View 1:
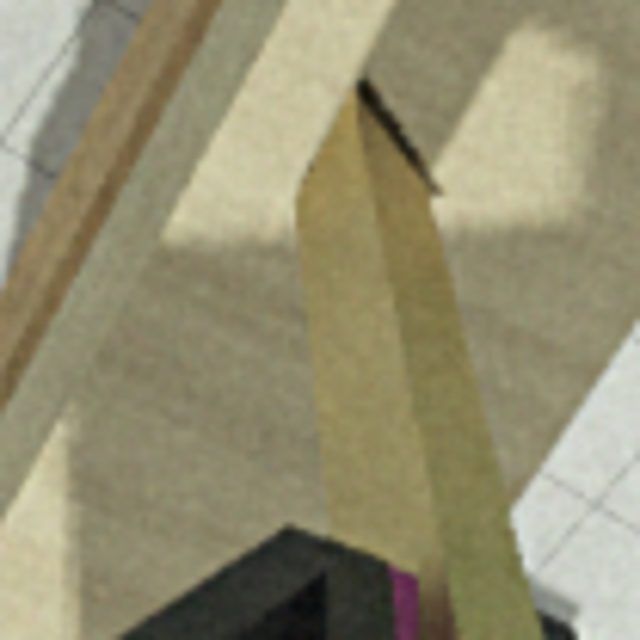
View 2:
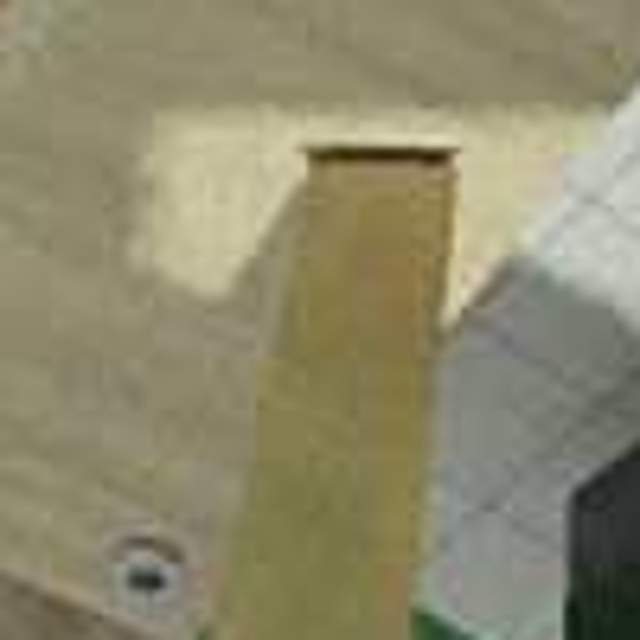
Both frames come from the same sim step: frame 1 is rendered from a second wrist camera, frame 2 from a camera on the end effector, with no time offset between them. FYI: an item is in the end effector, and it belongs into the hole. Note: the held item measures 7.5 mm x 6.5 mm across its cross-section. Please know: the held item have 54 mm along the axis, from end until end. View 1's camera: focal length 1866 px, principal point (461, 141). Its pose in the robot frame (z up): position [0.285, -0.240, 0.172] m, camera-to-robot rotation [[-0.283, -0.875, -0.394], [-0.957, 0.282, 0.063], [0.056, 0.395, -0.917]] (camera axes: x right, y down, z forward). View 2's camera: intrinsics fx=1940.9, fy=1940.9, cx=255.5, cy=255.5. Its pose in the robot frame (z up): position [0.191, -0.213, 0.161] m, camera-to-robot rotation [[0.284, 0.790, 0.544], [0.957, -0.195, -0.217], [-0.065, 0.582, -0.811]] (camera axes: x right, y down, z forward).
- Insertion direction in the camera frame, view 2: [0.07, -0.58, 0.81]
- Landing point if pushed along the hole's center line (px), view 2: (388, 191)
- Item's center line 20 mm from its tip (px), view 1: (392, 344)
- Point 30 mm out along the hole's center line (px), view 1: (375, 454)
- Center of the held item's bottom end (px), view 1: (357, 157)
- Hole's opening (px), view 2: (376, 187)
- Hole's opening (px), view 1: (367, 157)
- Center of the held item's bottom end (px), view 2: (388, 196)
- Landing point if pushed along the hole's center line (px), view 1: (357, 154)
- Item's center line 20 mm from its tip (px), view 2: (349, 439)
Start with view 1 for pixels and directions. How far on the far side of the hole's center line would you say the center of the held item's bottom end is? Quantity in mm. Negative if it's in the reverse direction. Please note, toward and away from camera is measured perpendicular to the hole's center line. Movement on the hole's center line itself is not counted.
-0.2
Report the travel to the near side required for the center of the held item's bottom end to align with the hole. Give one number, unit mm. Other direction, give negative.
-0.2
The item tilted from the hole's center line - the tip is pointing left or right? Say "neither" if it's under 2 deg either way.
Left
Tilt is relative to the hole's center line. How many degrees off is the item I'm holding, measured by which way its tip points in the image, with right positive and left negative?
-4°
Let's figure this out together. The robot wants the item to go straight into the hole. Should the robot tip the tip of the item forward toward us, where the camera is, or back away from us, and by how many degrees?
Back away from us, 2 degrees.
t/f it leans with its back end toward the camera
false
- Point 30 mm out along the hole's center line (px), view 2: (365, 607)
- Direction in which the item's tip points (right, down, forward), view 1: [-0.13, -0.42, 0.90]
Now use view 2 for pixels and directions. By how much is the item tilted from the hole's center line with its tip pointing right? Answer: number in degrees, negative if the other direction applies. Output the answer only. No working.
4
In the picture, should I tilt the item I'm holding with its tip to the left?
Yes
